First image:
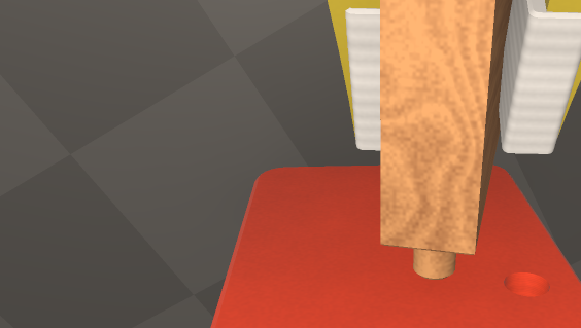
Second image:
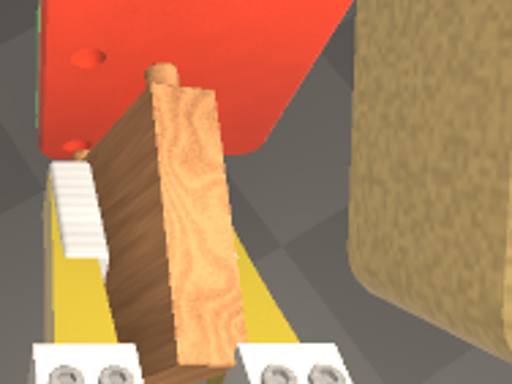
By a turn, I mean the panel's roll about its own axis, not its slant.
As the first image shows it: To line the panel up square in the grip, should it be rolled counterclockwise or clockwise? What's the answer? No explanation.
counterclockwise
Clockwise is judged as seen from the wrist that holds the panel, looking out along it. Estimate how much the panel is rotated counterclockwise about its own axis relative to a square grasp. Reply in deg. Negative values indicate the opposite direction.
-10.2
